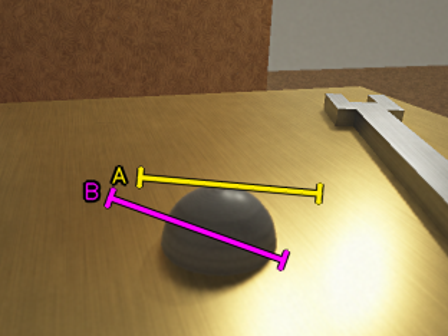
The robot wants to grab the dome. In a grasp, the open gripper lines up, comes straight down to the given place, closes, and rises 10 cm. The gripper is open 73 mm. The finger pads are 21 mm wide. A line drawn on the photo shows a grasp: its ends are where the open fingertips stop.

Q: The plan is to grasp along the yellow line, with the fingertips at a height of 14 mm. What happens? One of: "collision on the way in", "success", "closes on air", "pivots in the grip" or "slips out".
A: slips out
